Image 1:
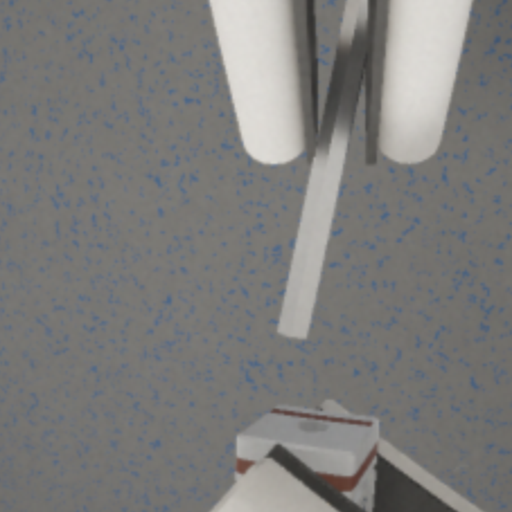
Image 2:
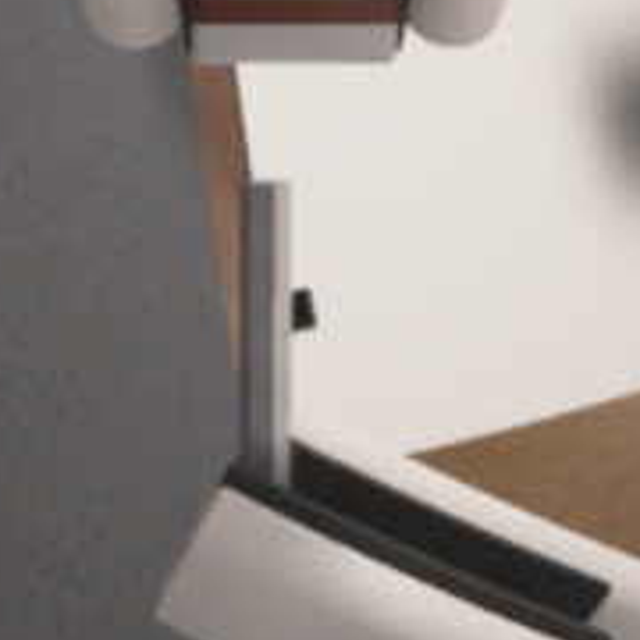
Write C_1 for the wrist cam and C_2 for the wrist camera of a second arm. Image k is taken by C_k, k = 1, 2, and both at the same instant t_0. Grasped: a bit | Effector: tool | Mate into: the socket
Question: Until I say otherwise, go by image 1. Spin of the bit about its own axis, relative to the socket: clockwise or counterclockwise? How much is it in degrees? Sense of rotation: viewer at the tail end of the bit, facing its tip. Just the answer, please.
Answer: Counterclockwise, 9 degrees
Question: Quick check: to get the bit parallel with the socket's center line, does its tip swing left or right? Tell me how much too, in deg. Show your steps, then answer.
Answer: Tip at (292, 335)
30 mm back along its center line: (343, 96)
If it were straight, that would be at (306, 92)
The difference has a component of 36.5 px right
At about 8.18 px/mm, that's 36.5 / 8.18 = 4.5 mm
Its tail end leans asin(4.5 / 30) = 9° that way, so its tip points left
Final answer: Right, 9 degrees
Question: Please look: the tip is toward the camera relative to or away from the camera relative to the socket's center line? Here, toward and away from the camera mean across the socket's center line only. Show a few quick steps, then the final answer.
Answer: Image 1: tip at (292, 335), socket at (312, 426)
Image 2: tip at (266, 181), socket at (294, 54)
Let g be the gap along the axis, d the offset away from image 1's camera, and s the offset to the right in image 1
s ≈ -2.9 mm
In image 1 it looks 11.2 mm out along the axis: 0.95 g + 0.32 d + 0.01 s = 11.2
In image 2 it looks -2.3 mm across the axis (right is positive): -0.96 d - 0.29 s = -2.3
Solving: g = 10.7 mm, d = 3.3 mm
Final answer: Away
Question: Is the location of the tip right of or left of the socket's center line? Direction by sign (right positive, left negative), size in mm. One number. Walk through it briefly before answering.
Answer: Tip at (292, 335), socket at (312, 426)
Gap along the axis ≈ 10.7 mm
Pushed straight in, it lands at (288, 416)
Its miss has a component of 24.2 px left
Scale that way ≈ 8.26 px/mm
Offset = 24.2 / 8.26 = 2.9 mm
Final answer: -2.9
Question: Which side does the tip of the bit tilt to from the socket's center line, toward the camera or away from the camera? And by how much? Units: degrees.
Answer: Away, 2 degrees
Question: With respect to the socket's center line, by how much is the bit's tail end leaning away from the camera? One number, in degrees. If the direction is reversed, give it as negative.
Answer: -2
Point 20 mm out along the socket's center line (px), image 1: (321, 265)
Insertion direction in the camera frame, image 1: [-0.06, 0.99, -0.16]
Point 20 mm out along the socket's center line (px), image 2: (294, 304)
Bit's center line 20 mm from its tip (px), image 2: (265, 419)
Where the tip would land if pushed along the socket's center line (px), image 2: (265, 49)
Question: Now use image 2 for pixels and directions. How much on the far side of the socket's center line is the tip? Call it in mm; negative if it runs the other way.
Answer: 3.8
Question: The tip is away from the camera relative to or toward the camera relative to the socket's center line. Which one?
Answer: Away
